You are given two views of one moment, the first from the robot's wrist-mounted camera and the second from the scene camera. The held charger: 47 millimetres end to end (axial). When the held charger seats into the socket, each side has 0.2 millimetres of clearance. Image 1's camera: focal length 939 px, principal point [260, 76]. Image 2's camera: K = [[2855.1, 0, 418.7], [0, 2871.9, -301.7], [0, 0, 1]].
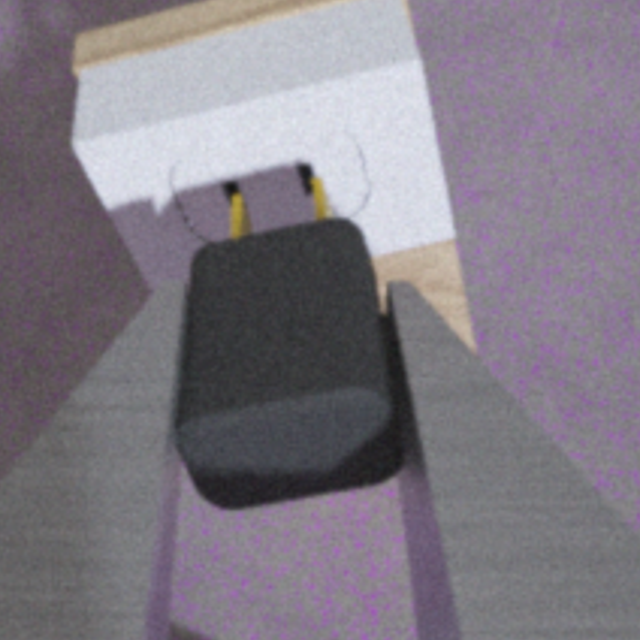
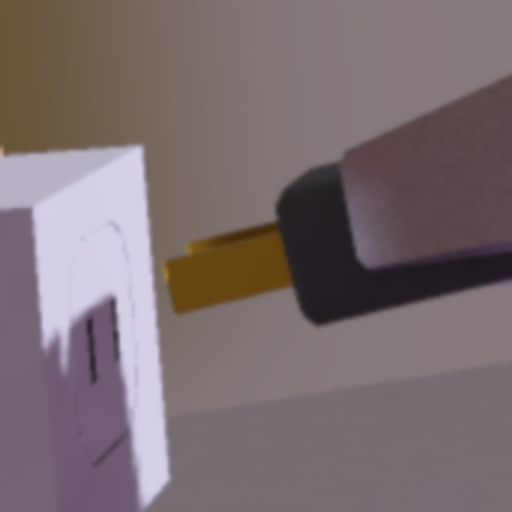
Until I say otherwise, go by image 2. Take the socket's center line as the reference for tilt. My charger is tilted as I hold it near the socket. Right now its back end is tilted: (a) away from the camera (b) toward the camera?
b
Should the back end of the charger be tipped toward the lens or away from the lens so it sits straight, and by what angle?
Away from the lens, 3°
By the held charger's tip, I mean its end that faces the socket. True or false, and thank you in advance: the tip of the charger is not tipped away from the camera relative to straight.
False
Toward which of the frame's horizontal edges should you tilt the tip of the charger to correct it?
Toward the top edge
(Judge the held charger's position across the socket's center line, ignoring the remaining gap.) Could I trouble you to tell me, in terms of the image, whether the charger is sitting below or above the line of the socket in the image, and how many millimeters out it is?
Above, 6.5 mm
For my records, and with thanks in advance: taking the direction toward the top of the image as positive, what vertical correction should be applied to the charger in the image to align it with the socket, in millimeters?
-6.5 mm
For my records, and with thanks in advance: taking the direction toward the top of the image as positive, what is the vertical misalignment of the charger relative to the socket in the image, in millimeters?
+6.5 mm
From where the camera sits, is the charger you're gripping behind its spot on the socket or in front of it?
Behind
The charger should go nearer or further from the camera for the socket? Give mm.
Nearer, 1.5 mm.
